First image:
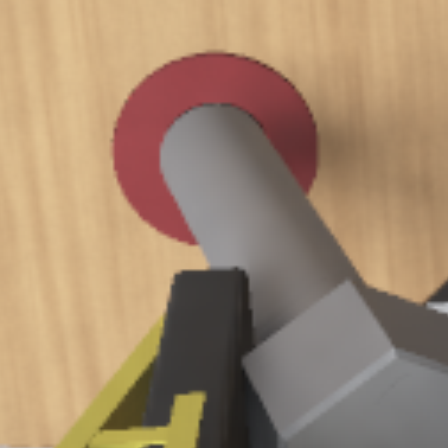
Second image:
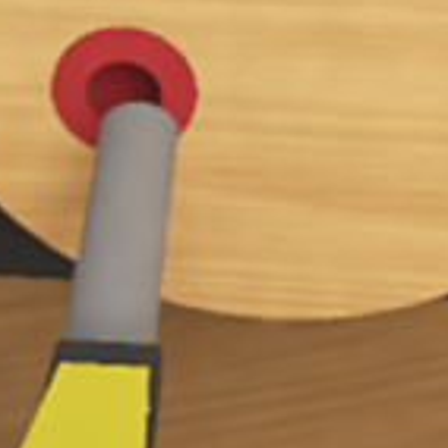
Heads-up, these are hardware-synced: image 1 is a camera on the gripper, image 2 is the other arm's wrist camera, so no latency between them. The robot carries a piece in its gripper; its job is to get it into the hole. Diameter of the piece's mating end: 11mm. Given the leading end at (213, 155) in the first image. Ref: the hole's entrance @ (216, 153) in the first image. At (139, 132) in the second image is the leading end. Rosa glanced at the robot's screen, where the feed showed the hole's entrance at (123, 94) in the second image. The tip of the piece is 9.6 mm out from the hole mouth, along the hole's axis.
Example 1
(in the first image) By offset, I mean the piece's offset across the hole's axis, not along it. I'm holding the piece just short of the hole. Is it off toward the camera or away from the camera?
It's off toward the camera.

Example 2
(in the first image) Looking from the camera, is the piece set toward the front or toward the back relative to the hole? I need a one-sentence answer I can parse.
It is set toward the front.

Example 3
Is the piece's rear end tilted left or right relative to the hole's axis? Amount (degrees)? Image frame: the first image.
11° right

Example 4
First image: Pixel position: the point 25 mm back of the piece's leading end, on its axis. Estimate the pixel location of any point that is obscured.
(267, 246)

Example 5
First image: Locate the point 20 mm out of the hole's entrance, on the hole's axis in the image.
(219, 224)

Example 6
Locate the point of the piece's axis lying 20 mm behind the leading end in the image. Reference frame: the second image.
(123, 242)

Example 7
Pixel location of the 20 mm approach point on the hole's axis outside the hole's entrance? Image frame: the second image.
(106, 175)

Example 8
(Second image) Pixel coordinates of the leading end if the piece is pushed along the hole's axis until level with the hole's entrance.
(146, 95)

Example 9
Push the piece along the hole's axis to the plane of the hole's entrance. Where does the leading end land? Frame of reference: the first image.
(212, 123)
